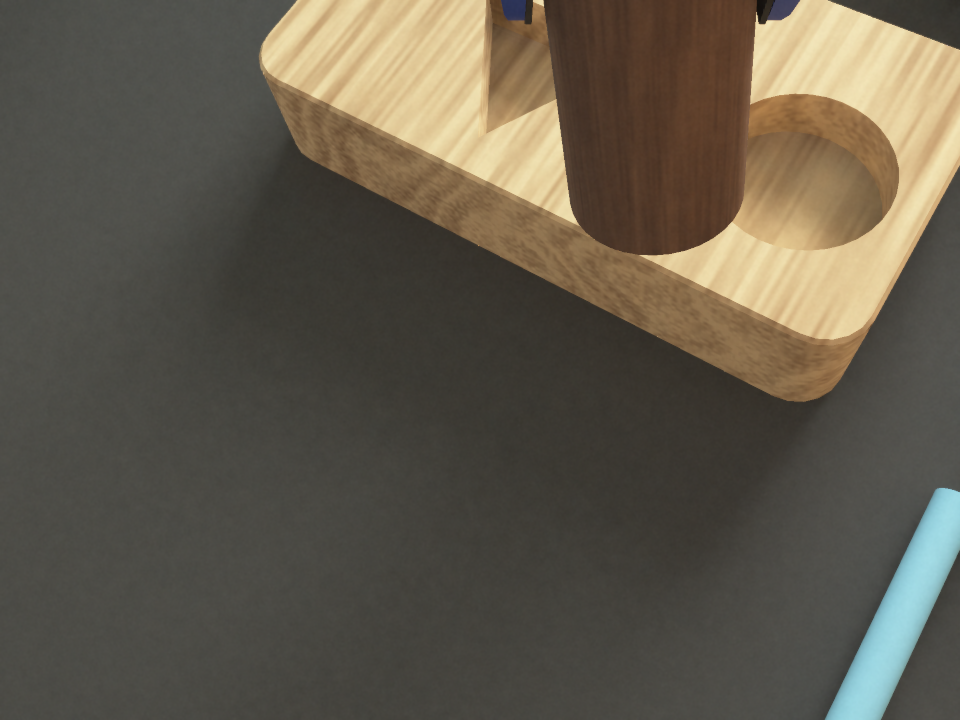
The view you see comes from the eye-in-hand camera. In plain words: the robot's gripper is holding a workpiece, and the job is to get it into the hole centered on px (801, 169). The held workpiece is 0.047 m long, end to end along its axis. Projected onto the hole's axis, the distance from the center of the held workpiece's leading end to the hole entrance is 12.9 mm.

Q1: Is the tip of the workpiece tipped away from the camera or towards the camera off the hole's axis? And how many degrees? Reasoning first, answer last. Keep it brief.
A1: Tip at (655, 190)
20 mm back along its center line: (651, 76)
If it were straight, that would be at (664, 100)
The difference has a component of 24.2 px away from the camera
At about 6.63 px/mm, that's 24.2 / 6.63 = 3.7 mm
Its tail end leans asin(3.7 / 20) = 11° that way, so its tip points towards the camera
So: Towards, 11°
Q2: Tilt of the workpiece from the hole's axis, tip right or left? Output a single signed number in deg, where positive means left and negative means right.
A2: -6
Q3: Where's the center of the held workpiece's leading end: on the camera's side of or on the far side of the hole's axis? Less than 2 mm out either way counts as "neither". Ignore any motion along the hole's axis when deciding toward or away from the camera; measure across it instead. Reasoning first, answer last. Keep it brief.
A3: Tip at (655, 190), hole at (801, 169)
Gap along the axis ≈ 12.9 mm
Pushed straight in, it lands at (651, 236)
Its miss has a component of 92.2 px towards the camera
Scale that way ≈ 5.56 px/mm
Offset = 92.2 / 5.56 = 16.6 mm
So: Camera's side
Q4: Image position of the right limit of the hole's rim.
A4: (898, 185)
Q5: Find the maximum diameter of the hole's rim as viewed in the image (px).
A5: 192 px
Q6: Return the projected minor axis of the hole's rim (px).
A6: 155 px
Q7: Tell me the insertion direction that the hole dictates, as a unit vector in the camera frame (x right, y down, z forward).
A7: [0.11, 0.40, 0.91]
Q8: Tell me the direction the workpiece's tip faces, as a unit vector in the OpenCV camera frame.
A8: [0.17, 0.57, 0.80]
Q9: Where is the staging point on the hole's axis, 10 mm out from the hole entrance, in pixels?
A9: (814, 130)
